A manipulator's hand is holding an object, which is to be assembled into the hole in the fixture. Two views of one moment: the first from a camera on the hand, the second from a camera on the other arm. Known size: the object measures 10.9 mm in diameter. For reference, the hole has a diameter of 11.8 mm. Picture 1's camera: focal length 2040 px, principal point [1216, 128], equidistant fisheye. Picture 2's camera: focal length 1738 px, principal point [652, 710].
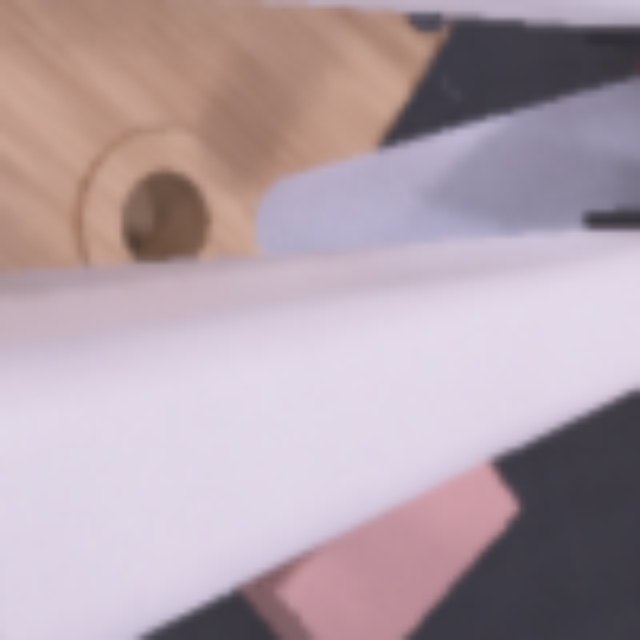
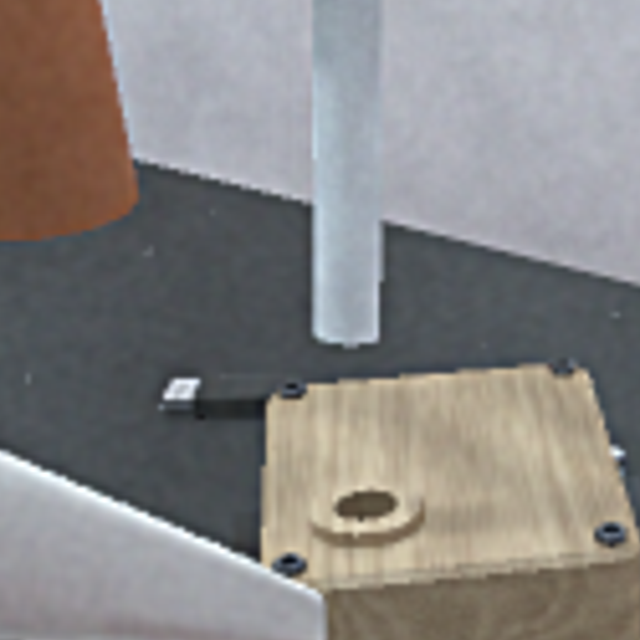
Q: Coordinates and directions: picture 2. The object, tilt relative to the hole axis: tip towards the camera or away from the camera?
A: towards
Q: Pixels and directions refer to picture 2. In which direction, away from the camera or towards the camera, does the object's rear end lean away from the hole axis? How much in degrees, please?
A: away, 5°
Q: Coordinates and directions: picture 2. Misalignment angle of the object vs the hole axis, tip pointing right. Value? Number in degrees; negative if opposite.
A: -7
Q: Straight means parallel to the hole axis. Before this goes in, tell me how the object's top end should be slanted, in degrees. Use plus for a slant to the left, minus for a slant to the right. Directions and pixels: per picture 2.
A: +7°
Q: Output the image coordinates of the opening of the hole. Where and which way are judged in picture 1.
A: [165, 222]
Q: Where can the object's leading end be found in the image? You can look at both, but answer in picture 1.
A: [301, 228]
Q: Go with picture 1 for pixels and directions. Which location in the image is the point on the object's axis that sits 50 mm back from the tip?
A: [580, 162]
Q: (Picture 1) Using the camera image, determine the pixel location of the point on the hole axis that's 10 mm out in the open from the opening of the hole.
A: [201, 225]
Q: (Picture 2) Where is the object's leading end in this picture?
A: [347, 334]
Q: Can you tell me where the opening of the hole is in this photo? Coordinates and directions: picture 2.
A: [366, 505]
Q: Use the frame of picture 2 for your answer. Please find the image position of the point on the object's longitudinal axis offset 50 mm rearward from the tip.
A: [347, 28]
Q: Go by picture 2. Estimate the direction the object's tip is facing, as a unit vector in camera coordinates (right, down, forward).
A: [-0.08, 0.87, 0.49]
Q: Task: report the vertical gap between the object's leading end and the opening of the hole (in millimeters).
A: 33.5 mm
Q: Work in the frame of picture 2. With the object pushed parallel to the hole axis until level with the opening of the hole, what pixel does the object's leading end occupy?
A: [369, 504]
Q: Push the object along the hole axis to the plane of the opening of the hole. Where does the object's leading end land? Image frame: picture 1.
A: [168, 217]
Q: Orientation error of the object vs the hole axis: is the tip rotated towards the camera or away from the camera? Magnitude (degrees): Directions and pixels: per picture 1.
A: away, 1°
